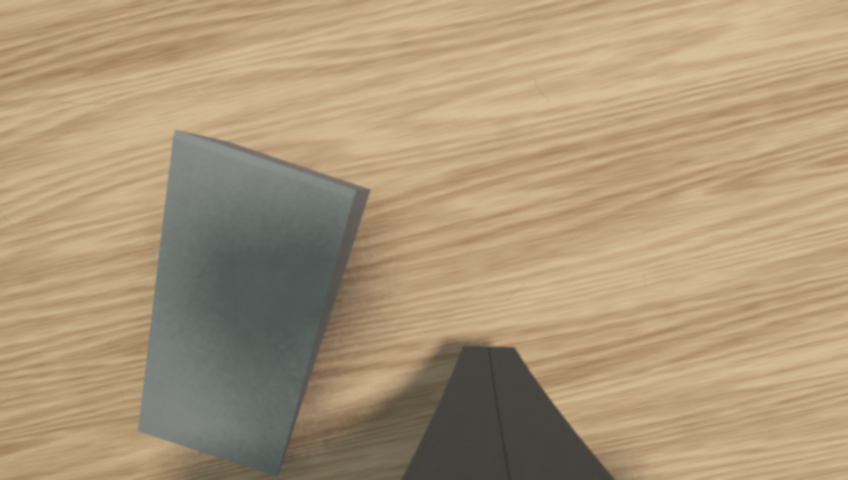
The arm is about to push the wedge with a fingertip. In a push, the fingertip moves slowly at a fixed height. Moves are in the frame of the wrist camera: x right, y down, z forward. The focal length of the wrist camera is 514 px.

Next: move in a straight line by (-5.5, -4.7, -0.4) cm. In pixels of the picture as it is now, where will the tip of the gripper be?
(273, 182)

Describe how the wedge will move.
It slides, and turns counterclockwise by about 35° (seen from above).

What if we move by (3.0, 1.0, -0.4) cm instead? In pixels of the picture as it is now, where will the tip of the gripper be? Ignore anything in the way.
(605, 403)

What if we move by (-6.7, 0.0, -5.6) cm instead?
(102, 445)

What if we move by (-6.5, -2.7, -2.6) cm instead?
(201, 265)

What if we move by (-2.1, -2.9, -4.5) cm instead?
(398, 255)

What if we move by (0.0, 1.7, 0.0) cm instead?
(486, 423)
